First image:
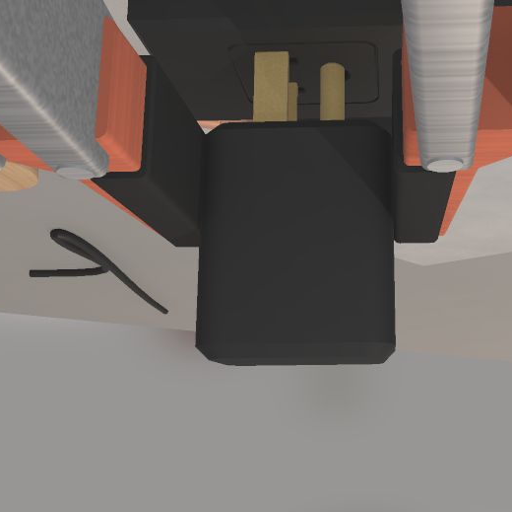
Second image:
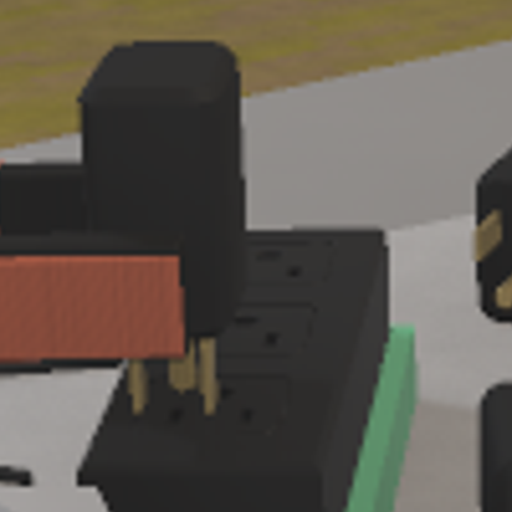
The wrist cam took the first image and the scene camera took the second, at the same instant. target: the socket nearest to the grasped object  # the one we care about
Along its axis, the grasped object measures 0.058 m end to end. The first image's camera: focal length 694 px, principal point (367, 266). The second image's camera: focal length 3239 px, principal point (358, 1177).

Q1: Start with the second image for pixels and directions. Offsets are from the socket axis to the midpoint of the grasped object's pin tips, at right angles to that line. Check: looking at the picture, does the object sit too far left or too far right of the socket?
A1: Too far left
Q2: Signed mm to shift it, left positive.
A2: -6 mm
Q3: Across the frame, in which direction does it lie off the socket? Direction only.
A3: left
